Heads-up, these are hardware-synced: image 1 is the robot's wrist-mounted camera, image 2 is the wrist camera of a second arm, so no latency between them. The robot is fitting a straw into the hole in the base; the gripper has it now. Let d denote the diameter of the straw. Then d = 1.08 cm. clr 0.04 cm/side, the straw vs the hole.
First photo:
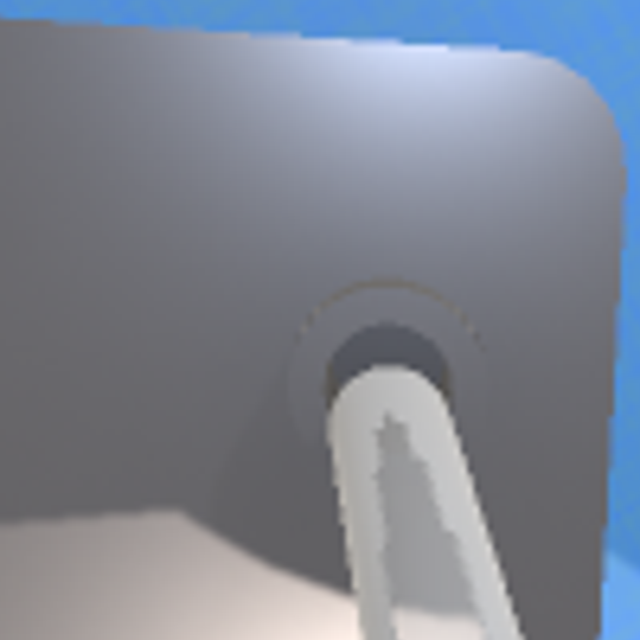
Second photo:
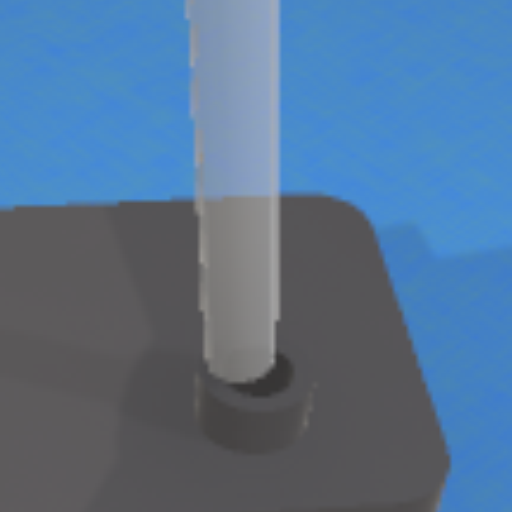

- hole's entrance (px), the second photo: [256, 371]
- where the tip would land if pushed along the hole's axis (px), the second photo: [238, 373]
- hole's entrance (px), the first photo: [388, 389]
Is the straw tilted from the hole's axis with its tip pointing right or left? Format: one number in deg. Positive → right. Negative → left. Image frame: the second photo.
5.8
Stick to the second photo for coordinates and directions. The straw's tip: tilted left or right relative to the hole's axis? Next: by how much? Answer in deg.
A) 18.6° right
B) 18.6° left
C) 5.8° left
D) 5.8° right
D
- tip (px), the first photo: [390, 427]
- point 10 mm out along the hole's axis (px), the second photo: [263, 319]
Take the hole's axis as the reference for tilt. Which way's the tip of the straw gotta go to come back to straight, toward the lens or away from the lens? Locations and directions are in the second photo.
Toward
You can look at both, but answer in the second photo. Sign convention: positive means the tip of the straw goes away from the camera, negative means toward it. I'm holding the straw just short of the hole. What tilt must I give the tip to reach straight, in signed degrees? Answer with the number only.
-5.2
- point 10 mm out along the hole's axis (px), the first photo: [388, 403]
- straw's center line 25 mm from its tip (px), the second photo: [237, 225]
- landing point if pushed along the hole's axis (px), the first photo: [390, 422]
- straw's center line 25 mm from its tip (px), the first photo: [408, 506]
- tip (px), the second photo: [240, 356]
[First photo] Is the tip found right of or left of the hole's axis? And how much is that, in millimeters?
0.0 mm
